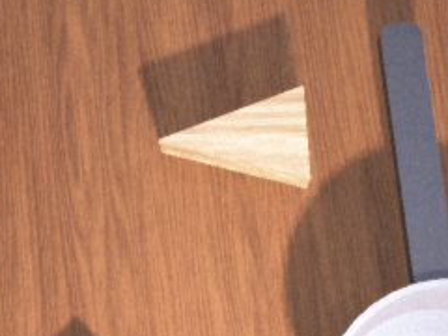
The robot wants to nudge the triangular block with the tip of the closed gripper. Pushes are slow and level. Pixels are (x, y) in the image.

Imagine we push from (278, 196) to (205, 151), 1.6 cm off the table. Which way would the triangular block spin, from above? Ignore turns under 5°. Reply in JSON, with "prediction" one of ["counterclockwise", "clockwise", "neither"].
{"prediction": "clockwise"}
